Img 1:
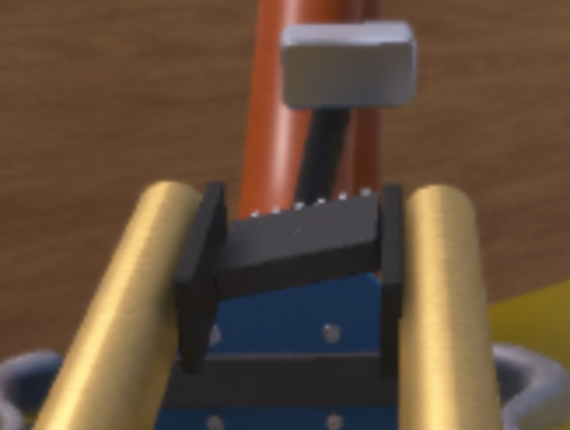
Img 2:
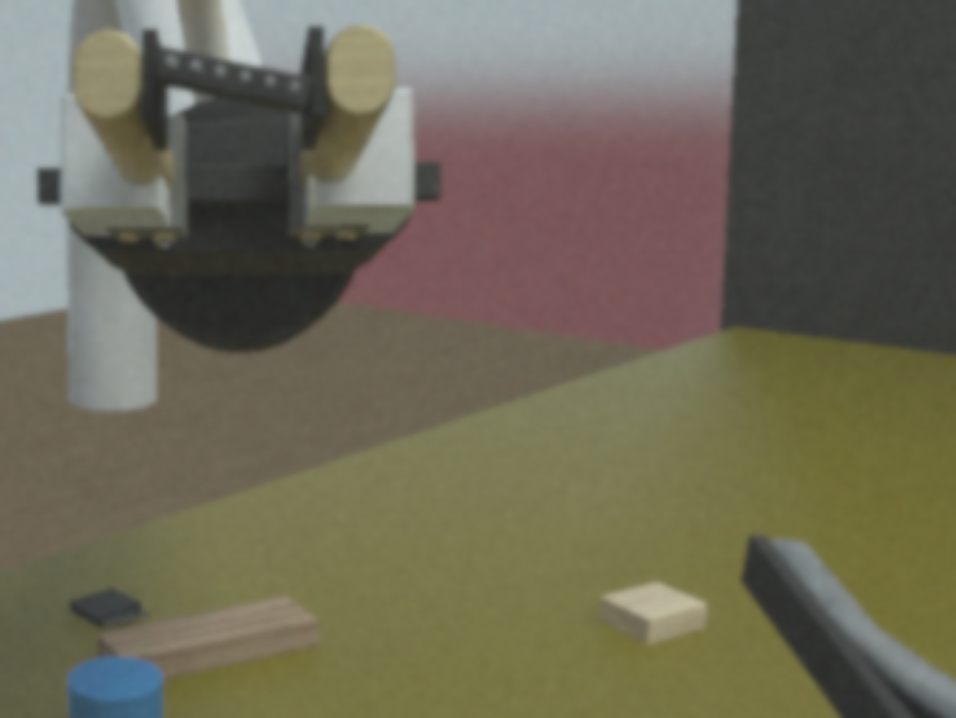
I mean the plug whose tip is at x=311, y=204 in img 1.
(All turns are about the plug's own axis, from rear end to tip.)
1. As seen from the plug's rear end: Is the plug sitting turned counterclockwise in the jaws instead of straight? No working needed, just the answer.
yes
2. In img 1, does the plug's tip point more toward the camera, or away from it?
away
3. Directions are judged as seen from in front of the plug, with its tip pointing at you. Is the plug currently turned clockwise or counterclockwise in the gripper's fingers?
clockwise
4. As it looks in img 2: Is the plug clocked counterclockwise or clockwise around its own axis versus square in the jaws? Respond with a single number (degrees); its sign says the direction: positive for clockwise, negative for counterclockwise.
13
